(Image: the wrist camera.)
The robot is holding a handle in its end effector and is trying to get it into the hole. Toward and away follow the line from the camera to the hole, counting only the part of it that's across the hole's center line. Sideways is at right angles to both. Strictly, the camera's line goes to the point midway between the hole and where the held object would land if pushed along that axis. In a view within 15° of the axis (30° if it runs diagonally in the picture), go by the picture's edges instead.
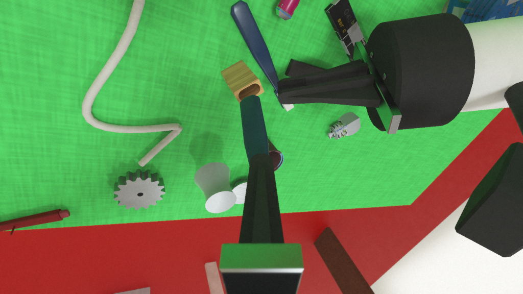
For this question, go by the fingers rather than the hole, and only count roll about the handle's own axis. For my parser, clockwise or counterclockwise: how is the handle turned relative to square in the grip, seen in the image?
counterclockwise
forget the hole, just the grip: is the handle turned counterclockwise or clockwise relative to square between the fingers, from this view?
counterclockwise
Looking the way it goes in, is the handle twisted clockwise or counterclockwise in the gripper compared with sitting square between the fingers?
It's twisted counterclockwise in the gripper.
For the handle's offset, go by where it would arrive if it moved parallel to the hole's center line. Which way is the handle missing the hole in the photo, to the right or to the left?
It's missing it to the left.
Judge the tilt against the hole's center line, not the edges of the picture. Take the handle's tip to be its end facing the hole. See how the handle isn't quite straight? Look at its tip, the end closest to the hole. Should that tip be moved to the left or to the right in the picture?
Left
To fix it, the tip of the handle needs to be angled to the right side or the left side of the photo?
It needs to be angled to the left side.
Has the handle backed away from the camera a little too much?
No
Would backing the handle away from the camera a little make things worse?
No
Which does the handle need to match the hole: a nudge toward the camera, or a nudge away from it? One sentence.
It needs a nudge away from the camera.
